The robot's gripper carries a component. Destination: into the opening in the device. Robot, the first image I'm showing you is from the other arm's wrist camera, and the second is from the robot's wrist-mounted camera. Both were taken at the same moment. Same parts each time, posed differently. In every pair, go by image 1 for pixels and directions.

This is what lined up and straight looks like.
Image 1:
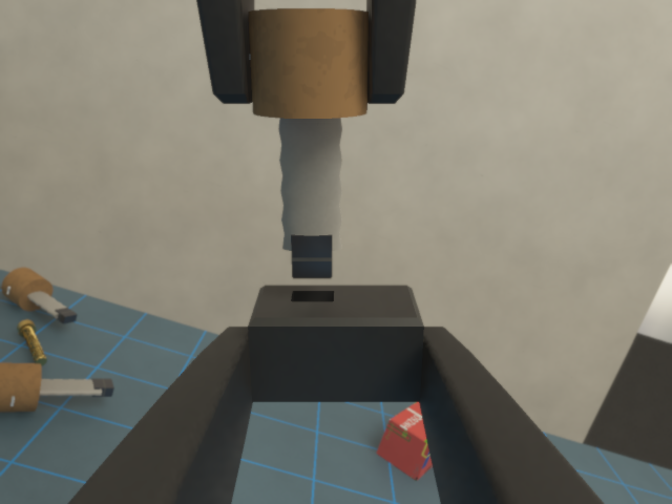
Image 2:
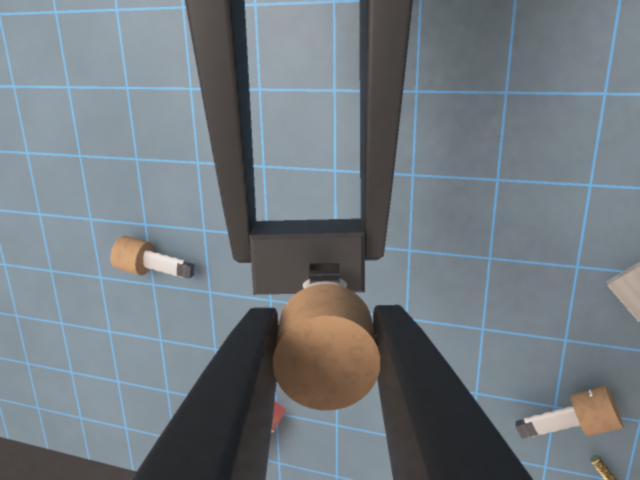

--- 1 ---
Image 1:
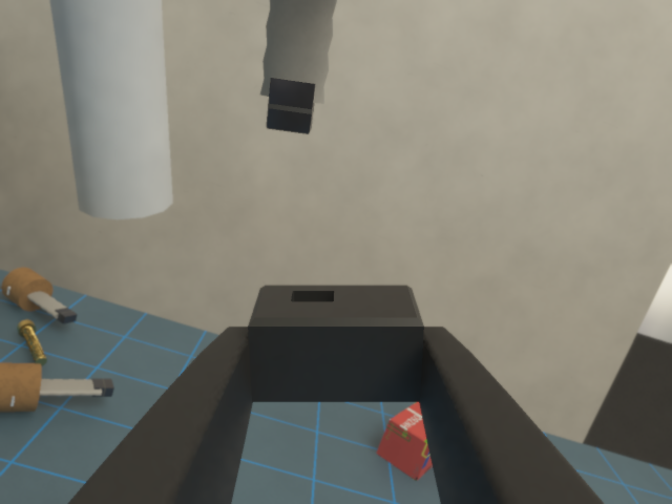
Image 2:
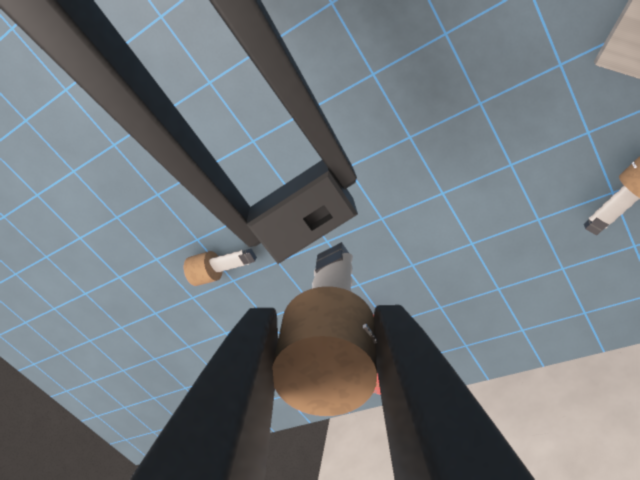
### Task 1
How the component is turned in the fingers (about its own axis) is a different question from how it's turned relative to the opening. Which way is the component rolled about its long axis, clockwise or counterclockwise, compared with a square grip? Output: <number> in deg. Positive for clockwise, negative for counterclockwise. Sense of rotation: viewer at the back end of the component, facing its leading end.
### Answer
-31

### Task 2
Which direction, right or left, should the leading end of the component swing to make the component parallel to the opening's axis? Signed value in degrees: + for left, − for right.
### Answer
-8

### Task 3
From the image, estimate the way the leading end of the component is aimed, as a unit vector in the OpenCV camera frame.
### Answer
[-0.13, 0.94, 0.32]

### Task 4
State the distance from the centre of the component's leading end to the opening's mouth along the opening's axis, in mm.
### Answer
30.3

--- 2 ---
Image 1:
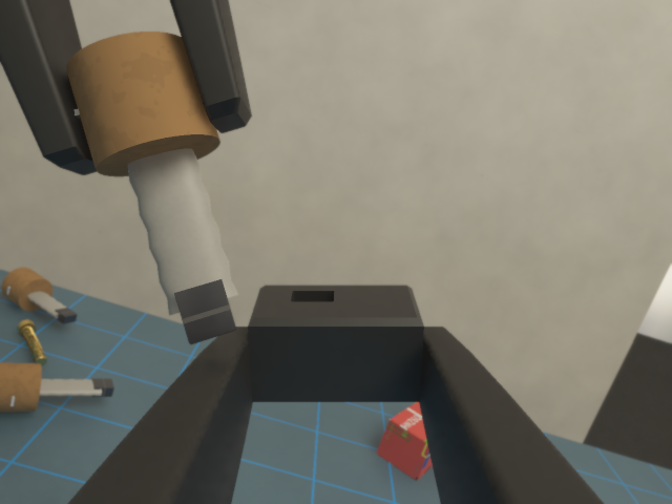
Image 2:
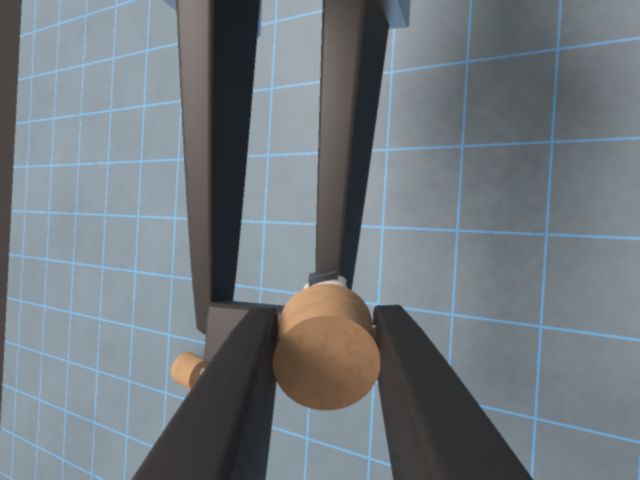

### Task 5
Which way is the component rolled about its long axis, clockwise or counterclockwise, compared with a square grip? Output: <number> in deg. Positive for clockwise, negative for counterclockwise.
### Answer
-13

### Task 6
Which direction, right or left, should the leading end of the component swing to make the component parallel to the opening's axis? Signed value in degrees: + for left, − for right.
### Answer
+14

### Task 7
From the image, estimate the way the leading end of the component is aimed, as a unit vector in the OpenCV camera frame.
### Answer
[0.29, 0.96, -0.02]

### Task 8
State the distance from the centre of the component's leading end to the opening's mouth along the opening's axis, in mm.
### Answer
1.6

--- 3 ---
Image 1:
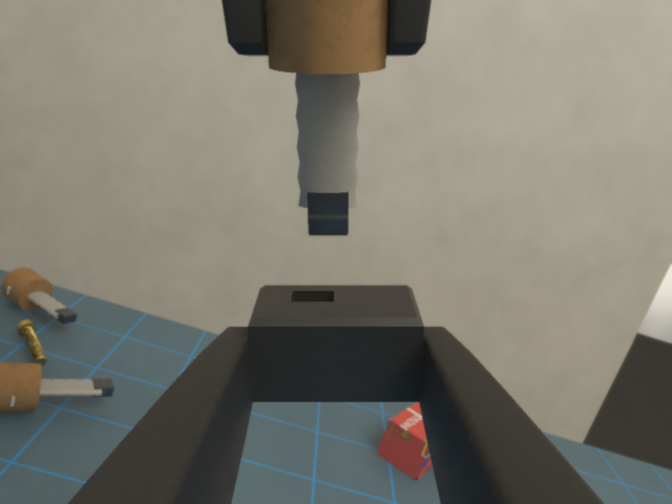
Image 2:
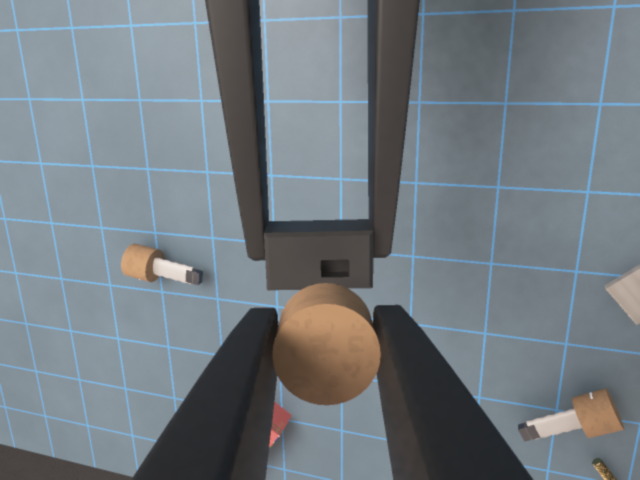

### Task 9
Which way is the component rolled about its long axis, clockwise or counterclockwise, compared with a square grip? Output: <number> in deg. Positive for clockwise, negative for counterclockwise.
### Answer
0

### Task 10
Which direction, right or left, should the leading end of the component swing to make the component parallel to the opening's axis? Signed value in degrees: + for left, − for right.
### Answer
0

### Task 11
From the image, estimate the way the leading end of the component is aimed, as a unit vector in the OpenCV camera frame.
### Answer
[0.00, 0.91, 0.41]

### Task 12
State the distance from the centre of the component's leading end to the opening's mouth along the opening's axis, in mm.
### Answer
11.8

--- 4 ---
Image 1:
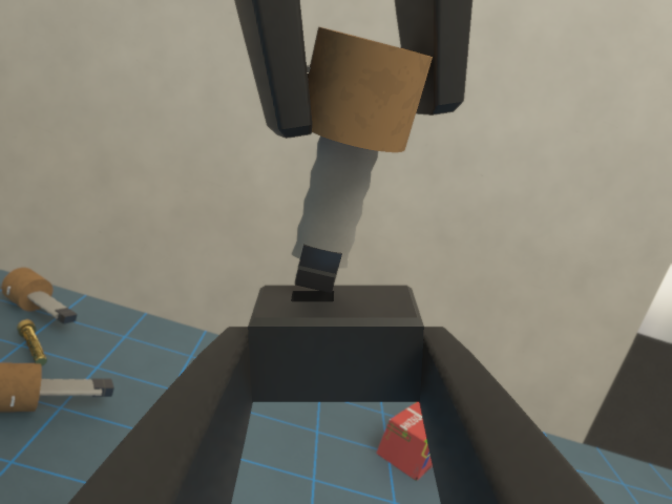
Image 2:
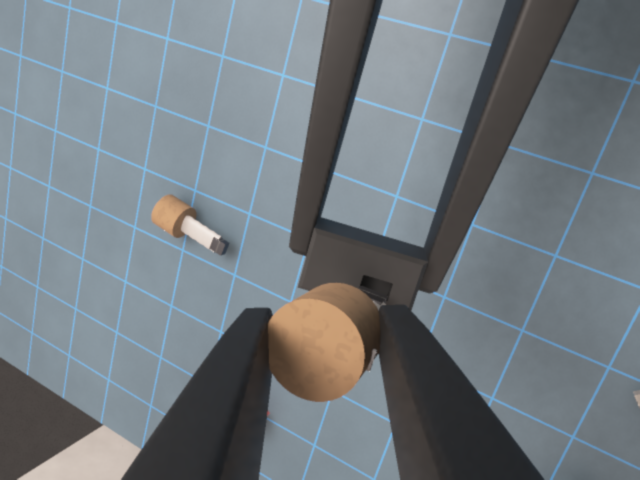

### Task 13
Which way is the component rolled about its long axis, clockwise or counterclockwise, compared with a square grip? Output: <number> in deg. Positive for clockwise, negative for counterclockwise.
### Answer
+19

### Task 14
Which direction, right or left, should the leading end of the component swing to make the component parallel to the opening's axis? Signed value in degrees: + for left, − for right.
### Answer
-14

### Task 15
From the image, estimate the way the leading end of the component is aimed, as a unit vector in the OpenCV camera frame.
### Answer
[-0.24, 0.90, 0.36]

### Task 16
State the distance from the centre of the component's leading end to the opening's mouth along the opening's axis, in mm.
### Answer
1.4

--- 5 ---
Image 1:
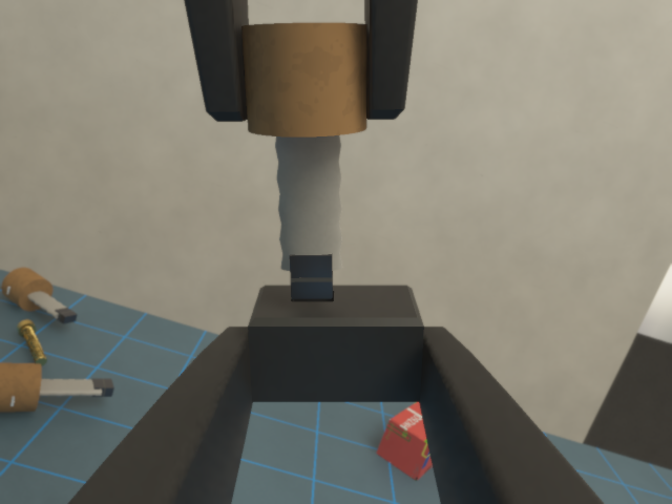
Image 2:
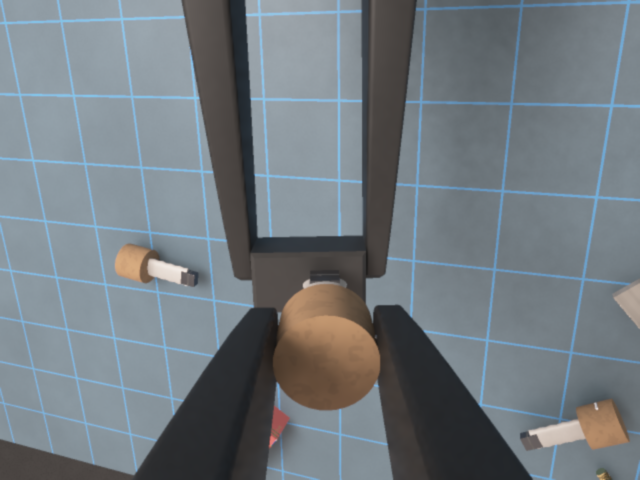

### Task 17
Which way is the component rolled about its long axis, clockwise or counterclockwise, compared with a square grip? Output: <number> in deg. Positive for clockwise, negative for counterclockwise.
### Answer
0

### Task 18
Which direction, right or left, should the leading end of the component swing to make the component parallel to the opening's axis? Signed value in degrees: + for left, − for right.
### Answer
+1

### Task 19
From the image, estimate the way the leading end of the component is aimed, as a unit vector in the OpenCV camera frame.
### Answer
[0.01, 0.94, 0.33]

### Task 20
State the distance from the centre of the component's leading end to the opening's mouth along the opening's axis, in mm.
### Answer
2.2
